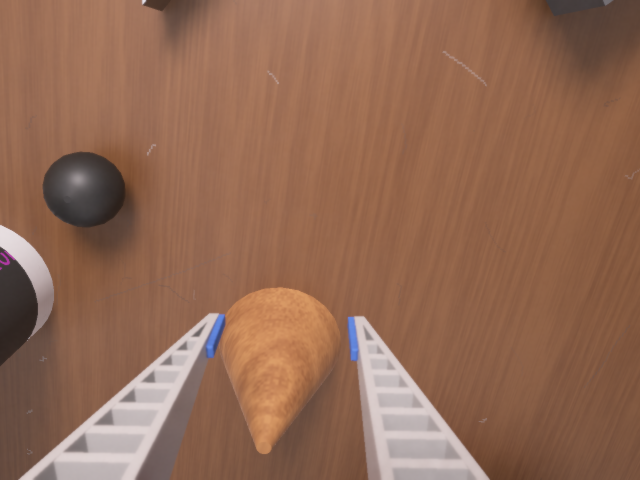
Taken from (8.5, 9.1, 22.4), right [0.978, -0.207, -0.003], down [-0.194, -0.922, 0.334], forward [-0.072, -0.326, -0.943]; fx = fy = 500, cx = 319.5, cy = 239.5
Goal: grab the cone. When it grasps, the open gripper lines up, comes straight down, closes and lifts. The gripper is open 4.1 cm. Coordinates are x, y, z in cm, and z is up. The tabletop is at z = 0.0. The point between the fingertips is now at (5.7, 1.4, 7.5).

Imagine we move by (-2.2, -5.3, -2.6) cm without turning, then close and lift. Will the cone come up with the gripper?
Yes
